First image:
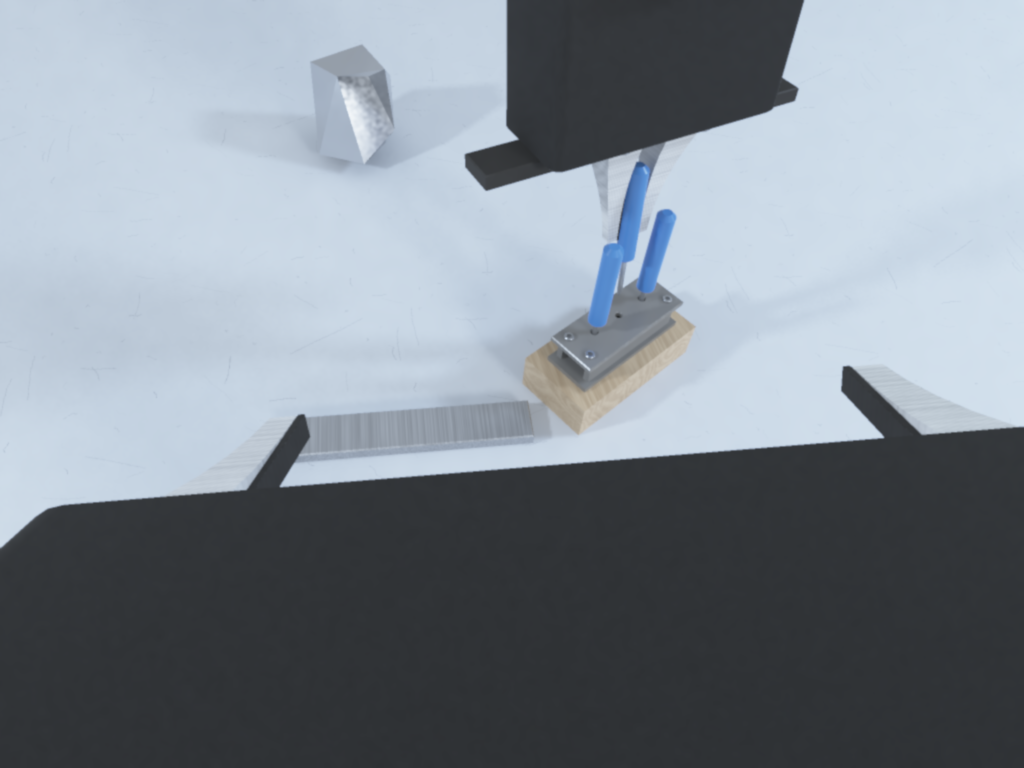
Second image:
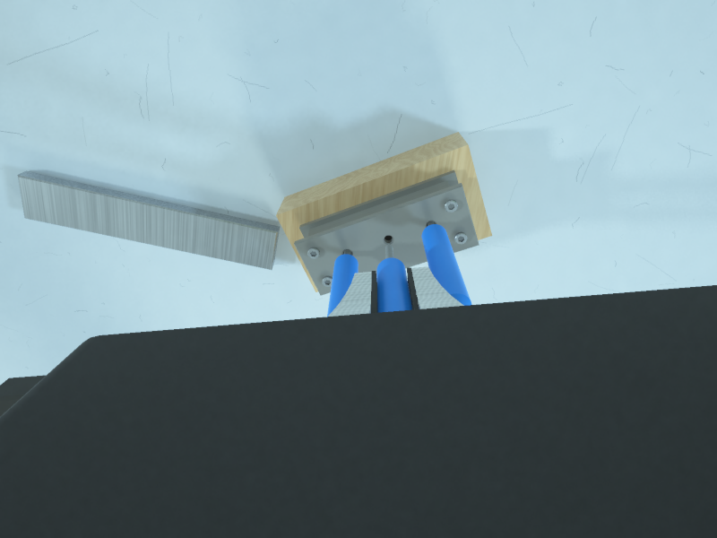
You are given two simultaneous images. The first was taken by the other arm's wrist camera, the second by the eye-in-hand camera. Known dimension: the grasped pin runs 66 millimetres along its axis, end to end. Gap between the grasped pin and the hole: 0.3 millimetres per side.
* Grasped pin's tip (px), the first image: (618, 295)
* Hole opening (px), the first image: (618, 314)
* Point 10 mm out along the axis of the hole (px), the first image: (622, 299)
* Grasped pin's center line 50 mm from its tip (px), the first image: (633, 199)
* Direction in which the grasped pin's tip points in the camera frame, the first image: [-0.01, 0.66, 0.75]
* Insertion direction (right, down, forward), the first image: [-0.06, 0.58, 0.82]
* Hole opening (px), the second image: (388, 239)
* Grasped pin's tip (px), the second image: (388, 244)
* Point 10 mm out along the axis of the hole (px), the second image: (389, 252)
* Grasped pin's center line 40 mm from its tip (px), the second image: (393, 299)
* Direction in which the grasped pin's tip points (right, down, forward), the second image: [0.03, -0.40, 0.92]
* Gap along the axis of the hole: 9.5 mm
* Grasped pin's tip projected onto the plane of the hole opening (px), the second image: (387, 231)
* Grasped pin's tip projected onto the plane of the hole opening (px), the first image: (614, 310)
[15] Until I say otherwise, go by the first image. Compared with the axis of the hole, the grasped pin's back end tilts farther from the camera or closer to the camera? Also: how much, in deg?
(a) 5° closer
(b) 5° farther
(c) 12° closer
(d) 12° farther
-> b
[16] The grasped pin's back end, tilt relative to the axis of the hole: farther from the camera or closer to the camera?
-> Farther
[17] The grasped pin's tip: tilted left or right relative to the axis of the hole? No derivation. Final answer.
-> Right
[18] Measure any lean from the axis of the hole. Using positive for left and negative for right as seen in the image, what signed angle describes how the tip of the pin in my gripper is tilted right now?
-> -4°
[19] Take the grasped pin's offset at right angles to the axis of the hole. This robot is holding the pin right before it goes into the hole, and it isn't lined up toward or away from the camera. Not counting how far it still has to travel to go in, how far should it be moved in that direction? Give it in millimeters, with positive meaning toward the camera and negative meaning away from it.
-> +2.2 mm
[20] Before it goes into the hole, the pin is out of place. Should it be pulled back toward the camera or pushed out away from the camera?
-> Pulled back
